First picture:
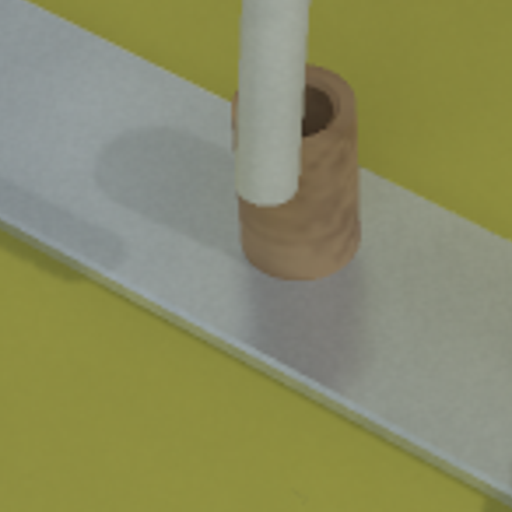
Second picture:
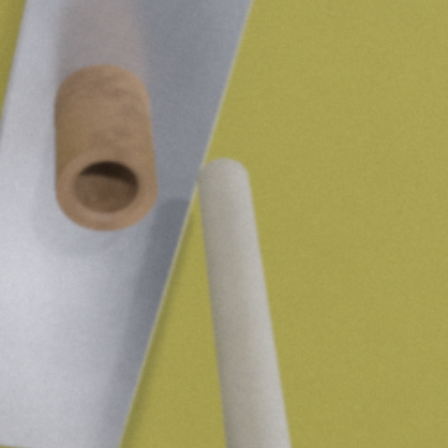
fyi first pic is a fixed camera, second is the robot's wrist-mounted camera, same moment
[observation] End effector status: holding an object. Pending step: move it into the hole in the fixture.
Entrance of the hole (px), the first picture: (293, 105)
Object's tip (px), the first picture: (266, 182)
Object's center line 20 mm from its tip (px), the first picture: (273, 36)
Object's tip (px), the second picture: (222, 180)
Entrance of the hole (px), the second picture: (106, 190)
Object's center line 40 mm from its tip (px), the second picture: (248, 377)
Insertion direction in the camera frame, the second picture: [-0.01, -0.59, 0.81]
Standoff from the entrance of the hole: 3.5 mm
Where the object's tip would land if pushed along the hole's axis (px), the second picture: (220, 164)
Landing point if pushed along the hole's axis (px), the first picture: (268, 207)

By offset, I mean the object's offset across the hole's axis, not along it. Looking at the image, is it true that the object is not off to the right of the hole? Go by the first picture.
Yes

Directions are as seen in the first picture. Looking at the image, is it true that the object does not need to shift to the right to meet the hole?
No

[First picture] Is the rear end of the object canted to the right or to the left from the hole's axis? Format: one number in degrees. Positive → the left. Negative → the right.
-4.6

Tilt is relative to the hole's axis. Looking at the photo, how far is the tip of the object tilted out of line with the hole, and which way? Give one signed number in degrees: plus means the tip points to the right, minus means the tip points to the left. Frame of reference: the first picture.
-4.6°

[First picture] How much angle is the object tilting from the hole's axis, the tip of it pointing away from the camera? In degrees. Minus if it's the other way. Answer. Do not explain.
1.4

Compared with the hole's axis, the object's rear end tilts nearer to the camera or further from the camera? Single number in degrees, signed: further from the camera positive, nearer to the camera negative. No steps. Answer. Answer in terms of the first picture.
-1.4

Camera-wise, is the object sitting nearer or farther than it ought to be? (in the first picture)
nearer

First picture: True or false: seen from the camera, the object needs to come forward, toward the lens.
False

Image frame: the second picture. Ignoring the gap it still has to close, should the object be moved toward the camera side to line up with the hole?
No

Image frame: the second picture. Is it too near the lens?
Yes
